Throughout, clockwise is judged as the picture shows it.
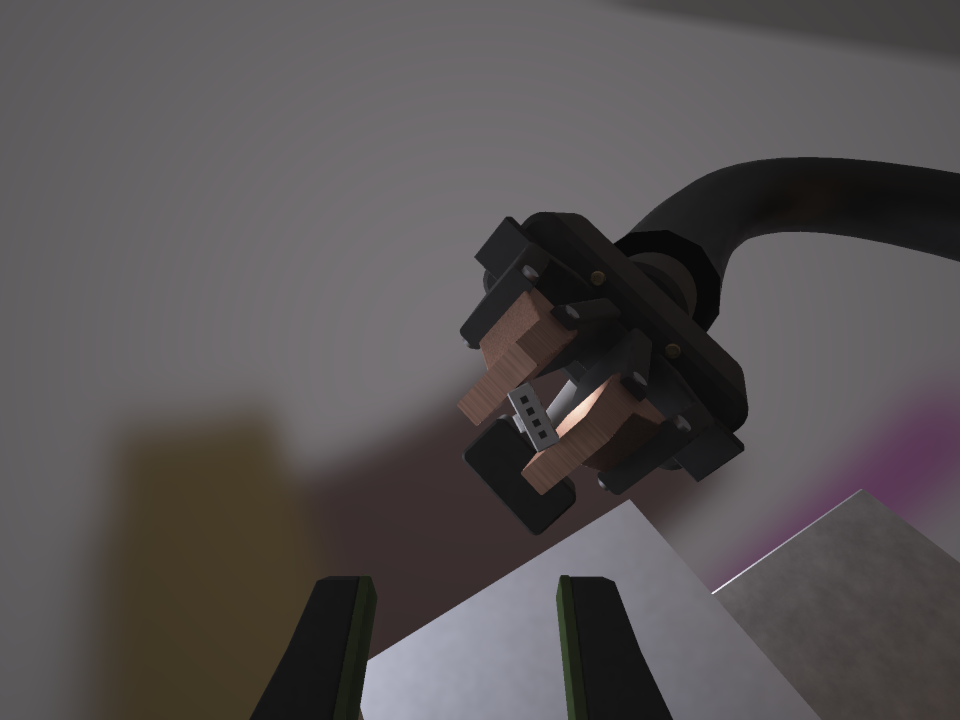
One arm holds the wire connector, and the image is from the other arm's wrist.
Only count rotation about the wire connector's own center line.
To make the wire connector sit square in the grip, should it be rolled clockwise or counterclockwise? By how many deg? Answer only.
16° counterclockwise
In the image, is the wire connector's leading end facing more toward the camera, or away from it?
Toward
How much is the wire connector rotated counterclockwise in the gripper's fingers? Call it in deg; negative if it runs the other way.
-16
